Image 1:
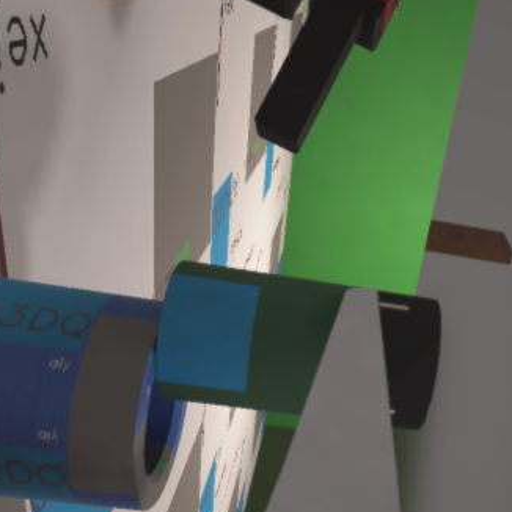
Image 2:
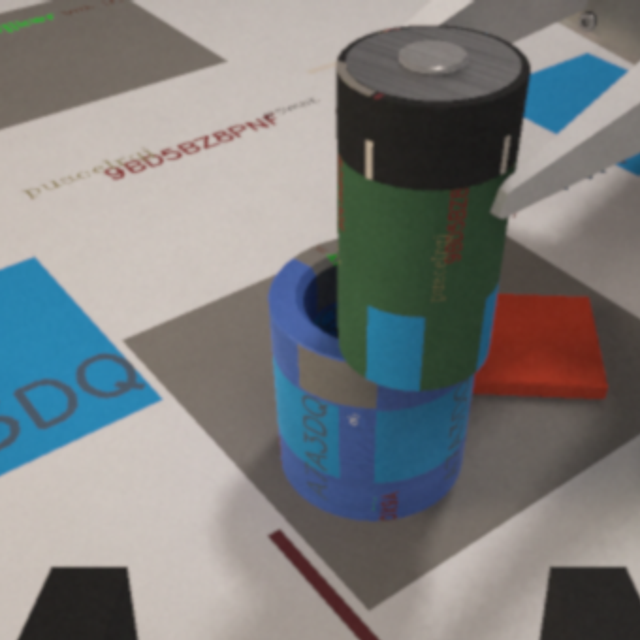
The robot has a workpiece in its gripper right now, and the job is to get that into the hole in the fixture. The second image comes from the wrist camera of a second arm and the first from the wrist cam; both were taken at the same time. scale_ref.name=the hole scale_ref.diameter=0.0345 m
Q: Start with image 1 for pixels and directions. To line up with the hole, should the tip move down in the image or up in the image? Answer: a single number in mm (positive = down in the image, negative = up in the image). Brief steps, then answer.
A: Tip at (174, 329), hole at (167, 406)
Gap along the axis ≈ 0.2 mm
Pushed straight in, it lands at (173, 329)
Its miss has a component of 76.9 px up in the image
Scale that way ≈ 4.17 px/mm
Offset = 76.9 / 4.17 = 18.4 mm
Answer: 18.4

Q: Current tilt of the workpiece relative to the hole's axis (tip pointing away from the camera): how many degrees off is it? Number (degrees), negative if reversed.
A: 0

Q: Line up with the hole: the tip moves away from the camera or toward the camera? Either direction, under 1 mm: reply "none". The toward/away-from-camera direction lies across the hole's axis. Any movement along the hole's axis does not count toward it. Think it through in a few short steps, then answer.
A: Image 1: tip at (174, 329), hole at (167, 406)
Image 2: tip at (413, 341), hole at (376, 293)
Let g be the gap along the axis, d the offset away from image 1's camera, and s the offset downward in image 1
s ≈ -18.4 mm
In image 1 it looks -1.4 mm out along the axis: 0.98 g + 0.2 d + 0.01 s = -1.4
In image 2 it looks 8.5 mm across the axis (right is positive): -0.99 d - 0.11 s = 8.5
Solving: g = 0.1 mm, d = -6.5 mm
Answer: Away
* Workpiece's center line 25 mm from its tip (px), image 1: (281, 344)
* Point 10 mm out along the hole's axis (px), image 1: (209, 411)
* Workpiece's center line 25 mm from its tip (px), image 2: (420, 243)
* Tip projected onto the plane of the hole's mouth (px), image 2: (413, 342)
